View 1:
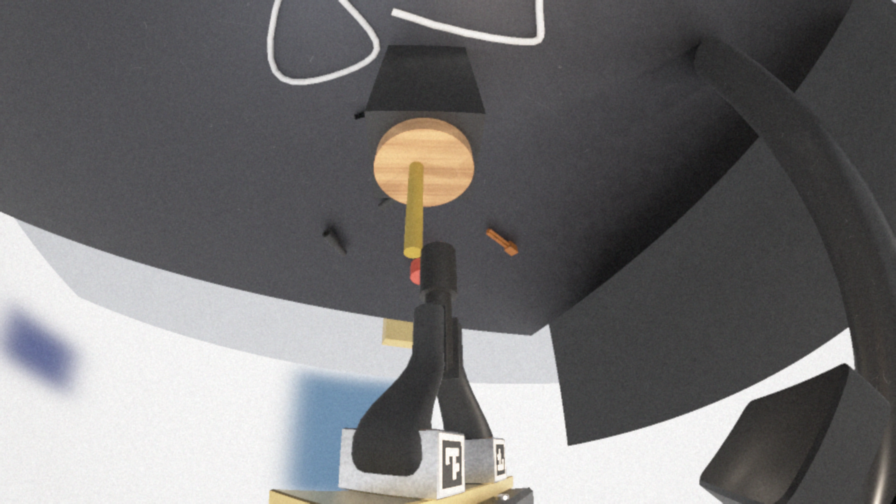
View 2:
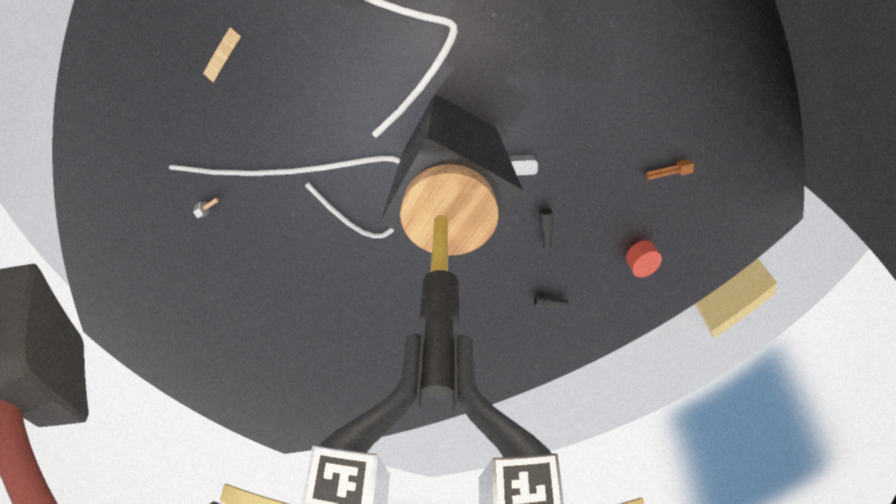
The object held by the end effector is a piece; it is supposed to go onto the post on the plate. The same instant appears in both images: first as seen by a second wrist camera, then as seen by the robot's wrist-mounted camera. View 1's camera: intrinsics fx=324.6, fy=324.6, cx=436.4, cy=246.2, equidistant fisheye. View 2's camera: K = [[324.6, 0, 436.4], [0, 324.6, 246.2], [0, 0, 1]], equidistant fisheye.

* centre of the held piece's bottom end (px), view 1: [438, 252]
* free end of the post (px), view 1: [413, 252]
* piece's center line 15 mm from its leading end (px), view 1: [438, 282]
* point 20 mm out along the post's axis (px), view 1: [411, 293]
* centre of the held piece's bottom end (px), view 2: [440, 282]
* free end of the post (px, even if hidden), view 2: [438, 296]
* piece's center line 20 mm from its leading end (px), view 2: [439, 321]
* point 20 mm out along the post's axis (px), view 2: [437, 332]
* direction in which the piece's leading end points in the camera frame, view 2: [0.03, -0.64, 0.77]
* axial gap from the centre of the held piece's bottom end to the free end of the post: 2.9 mm
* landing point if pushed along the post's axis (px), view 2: [440, 277]
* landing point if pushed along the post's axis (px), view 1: [438, 246]
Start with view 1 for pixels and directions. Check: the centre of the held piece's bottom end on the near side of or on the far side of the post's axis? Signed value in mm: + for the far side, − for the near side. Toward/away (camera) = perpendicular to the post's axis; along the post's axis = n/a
-4.5
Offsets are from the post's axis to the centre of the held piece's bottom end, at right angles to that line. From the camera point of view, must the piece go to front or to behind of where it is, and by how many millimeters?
To behind, 4.5 mm
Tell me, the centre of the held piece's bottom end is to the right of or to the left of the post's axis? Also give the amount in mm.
10.7 mm right
